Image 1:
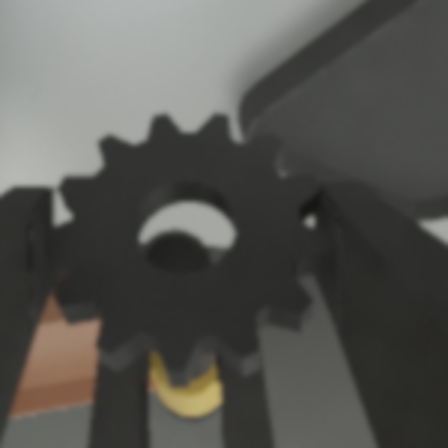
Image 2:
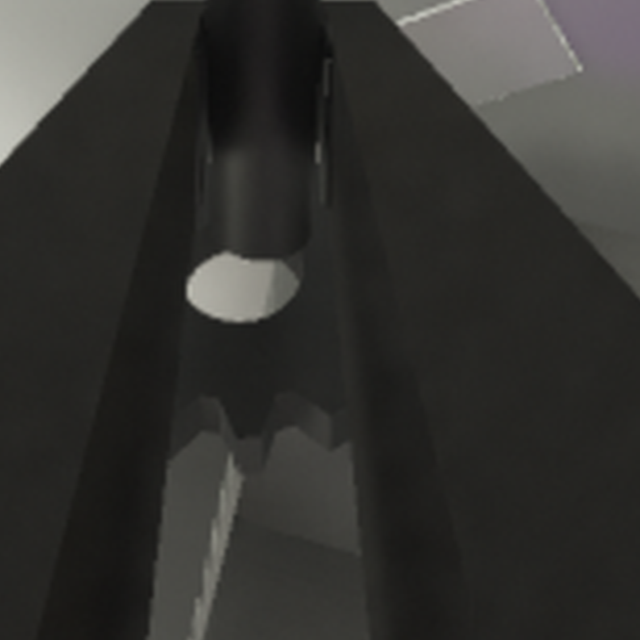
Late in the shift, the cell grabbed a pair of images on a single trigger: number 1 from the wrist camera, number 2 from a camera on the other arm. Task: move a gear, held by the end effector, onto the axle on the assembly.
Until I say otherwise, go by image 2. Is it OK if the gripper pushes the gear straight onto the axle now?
Not yet. Tilt the gear's back end 2 deg left and 4 deg towards the camera, pivoting on its leading end. Shift the gear 2.9 mm right. Then push it straight on.
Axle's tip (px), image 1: x=172, y=259
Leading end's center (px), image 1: x=187, y=246
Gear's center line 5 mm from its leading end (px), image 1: x=184, y=232
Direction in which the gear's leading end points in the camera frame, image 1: [0.10, 0.64, 0.76]
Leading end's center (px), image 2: x=240, y=265
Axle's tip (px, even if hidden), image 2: x=261, y=232
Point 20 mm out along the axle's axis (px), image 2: x=261, y=336
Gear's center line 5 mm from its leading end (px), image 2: x=242, y=289
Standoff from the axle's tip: 6.2 mm
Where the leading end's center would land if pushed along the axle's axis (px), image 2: x=240, y=232
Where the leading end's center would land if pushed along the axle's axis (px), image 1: x=188, y=259
